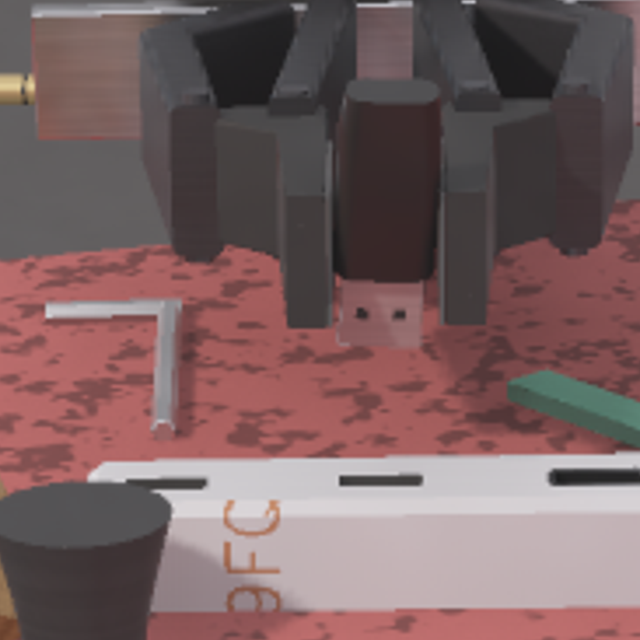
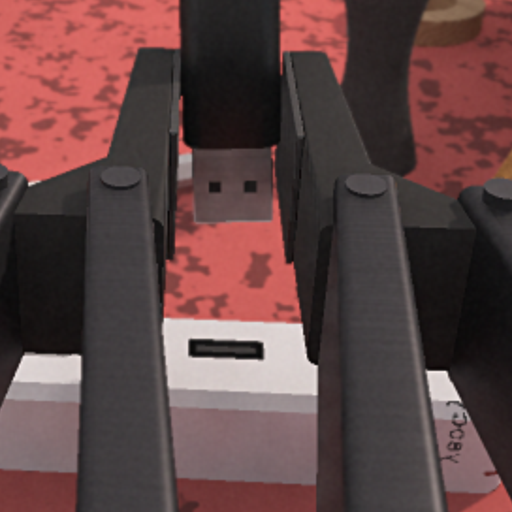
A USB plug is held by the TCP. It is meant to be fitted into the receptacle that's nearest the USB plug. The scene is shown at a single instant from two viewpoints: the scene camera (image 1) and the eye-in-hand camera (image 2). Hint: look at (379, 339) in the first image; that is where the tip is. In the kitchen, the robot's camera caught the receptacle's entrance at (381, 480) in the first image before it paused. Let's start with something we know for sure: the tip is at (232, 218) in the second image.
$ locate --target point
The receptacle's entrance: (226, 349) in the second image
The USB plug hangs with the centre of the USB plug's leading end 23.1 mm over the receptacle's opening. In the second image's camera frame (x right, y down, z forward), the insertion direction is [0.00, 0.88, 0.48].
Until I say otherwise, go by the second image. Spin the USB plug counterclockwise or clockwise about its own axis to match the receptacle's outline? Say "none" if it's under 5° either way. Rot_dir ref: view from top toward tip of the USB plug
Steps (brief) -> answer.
Across its tip, its midline runs from (193, 219) to (272, 217)
Matched to the receptacle, that would run from (193, 219) to (272, 217)
So it's rolled about 0°
Answer: none
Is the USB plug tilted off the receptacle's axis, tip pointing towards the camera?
Yes
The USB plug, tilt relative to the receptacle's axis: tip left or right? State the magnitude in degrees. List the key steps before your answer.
Tip at (232, 218)
30 mm back along its center line: (229, 24)
If it were straight, that would be at (242, 37)
The difference has a component of 14.3 px left
At about 7.0 px/mm, that's 14.3 / 7.0 = 2.0 mm
Its top leans asin(2.0 / 30) = 4° that way, so its tip points right
Answer: 4° right
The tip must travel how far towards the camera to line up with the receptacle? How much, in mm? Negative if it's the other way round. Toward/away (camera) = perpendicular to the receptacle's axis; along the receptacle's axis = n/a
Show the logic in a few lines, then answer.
The second image: tip at (232, 218), receptacle at (226, 349)
The first image: tip at (379, 339), receptacle at (381, 480)
Let g be the gap along the axis, d the offset away from the second image's camera, and s the offset to the right in the second image
s ≈ -0.1 mm
In the second image it looks 19.8 mm out along the axis: 0.77 g + 0.63 d = 19.8
In the first image it looks 20.6 mm out along the axis: 0.94 g - 0.35 d + 0.02 s = 20.6
Solving: g = 23.1 mm, d = 3.2 mm
Answer: 3.2
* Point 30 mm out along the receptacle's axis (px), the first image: (379, 287)
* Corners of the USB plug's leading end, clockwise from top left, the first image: (338, 329), (420, 332), (420, 349), (337, 346)
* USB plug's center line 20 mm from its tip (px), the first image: (385, 221)
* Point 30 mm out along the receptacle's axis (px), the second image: (235, 190)
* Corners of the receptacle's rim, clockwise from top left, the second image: (188, 338), (263, 341), (264, 360), (188, 357)
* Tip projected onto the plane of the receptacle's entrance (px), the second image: (226, 337)
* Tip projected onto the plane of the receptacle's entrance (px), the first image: (380, 487)
